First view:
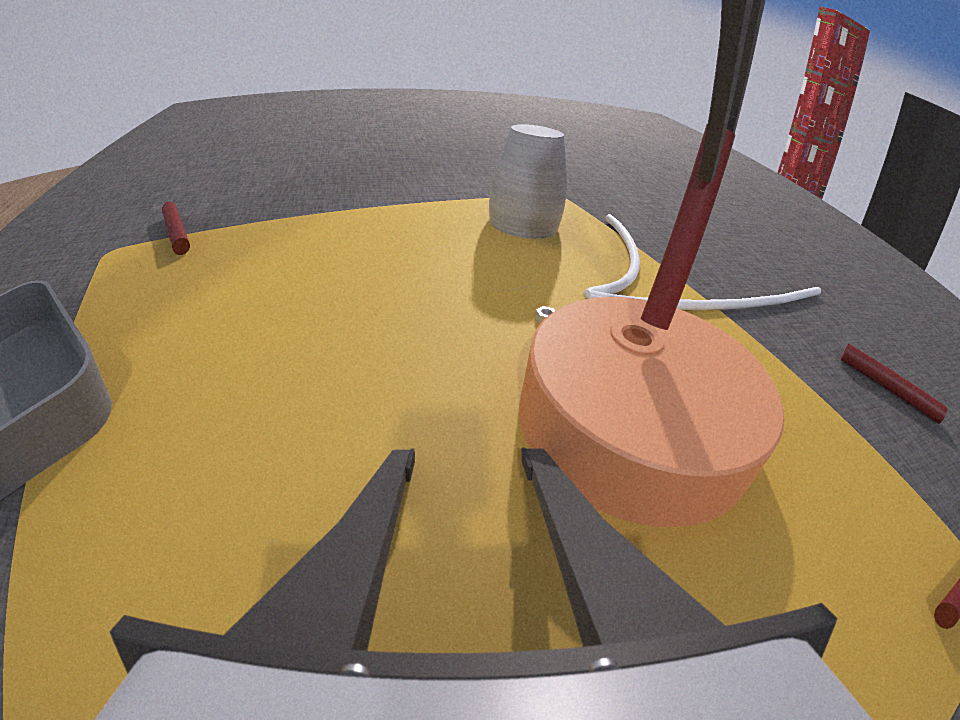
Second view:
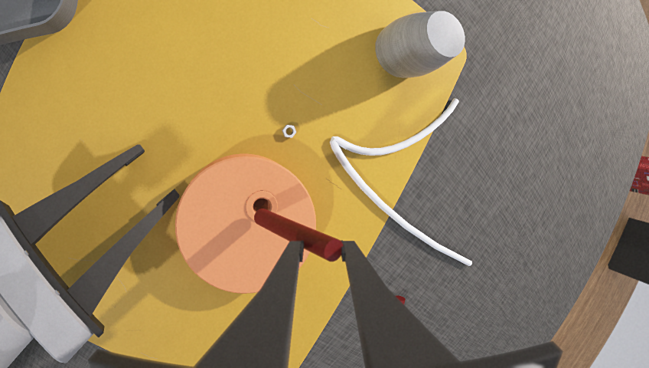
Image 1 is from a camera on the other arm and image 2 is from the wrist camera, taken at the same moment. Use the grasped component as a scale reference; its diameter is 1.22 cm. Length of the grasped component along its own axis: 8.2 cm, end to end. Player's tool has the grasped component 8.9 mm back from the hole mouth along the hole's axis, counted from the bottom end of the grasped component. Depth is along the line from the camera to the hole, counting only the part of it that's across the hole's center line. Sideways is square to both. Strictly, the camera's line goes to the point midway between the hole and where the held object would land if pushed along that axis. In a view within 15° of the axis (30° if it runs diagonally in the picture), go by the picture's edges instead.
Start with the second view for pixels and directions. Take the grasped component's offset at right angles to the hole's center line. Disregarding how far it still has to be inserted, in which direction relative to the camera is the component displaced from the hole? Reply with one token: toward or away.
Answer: away
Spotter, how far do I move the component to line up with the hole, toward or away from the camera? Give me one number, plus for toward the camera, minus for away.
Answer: +4 mm
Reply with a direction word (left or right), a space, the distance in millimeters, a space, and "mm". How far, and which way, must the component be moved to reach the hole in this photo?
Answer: right 3 mm
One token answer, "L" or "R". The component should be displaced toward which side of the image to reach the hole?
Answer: R
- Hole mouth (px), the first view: (638, 335)
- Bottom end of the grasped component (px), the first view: (654, 323)
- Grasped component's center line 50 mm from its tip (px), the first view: (697, 206)
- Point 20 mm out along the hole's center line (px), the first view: (651, 293)
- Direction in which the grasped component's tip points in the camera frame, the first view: [-0.27, 0.89, 0.36]
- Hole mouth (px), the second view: (261, 206)
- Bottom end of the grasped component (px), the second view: (261, 217)
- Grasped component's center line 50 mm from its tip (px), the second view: (299, 234)
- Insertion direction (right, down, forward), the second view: [-0.30, -0.16, 0.94]
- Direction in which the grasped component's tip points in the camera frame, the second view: [-0.59, -0.12, 0.79]
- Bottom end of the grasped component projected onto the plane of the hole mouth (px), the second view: (260, 213)
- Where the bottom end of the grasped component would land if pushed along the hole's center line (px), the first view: (648, 341)
